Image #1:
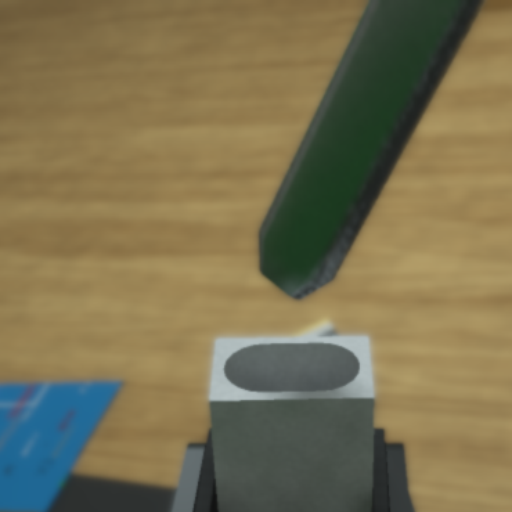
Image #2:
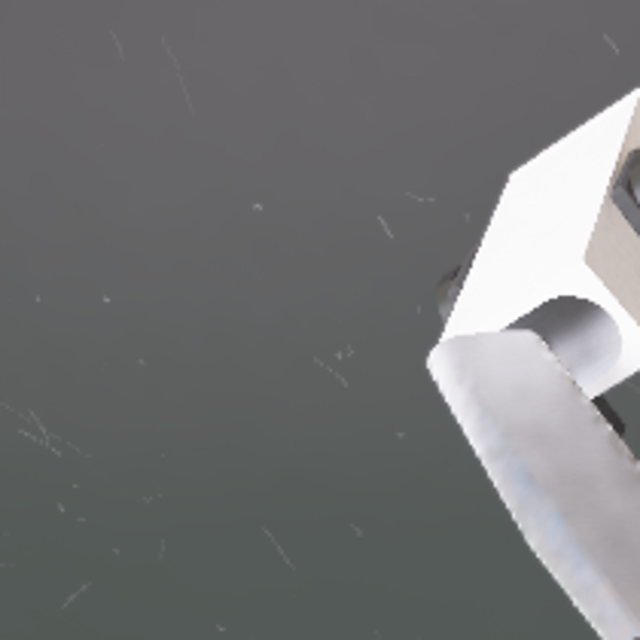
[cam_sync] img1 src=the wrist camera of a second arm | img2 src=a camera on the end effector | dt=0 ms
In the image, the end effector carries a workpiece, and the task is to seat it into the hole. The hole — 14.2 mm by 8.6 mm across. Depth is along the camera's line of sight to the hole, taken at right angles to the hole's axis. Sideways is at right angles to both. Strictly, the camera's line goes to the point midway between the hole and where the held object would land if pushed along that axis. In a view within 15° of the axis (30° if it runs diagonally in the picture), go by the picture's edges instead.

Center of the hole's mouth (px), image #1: (292, 366)
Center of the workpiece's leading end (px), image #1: (281, 282)
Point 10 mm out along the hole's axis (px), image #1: (289, 285)
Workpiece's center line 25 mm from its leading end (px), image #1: (387, 76)
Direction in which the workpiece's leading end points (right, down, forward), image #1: [-0.42, 0.73, 0.53]
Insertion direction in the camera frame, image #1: [0.00, 0.81, 0.58]
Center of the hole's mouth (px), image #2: (547, 355)
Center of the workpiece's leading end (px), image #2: (480, 346)
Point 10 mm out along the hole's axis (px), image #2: (527, 413)
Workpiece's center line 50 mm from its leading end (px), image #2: (607, 533)
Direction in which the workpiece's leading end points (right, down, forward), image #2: [-0.34, -0.29, 0.90]
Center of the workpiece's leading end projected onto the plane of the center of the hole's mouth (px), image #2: (494, 310)
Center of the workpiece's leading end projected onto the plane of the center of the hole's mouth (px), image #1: (283, 334)
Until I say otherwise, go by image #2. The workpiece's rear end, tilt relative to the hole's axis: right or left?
Right
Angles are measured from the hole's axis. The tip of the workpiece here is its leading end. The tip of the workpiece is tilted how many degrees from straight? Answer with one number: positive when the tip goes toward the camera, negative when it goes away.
-21°
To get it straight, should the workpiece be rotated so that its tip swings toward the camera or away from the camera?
Toward the camera
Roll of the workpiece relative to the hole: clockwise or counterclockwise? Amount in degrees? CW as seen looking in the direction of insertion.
Clockwise, 35 deg
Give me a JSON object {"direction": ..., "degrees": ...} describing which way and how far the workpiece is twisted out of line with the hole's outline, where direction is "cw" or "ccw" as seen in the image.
{"direction": "cw", "degrees": 35}
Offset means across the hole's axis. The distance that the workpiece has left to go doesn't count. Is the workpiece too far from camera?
No
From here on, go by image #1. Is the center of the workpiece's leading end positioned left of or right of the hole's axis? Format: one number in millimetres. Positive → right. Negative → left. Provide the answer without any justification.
-1
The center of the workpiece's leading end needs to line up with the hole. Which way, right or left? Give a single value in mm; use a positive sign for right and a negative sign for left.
1
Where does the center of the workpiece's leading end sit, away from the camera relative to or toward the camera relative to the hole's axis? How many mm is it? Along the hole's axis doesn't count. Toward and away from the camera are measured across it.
Away, 6 mm
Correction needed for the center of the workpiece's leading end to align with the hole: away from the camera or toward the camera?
Toward
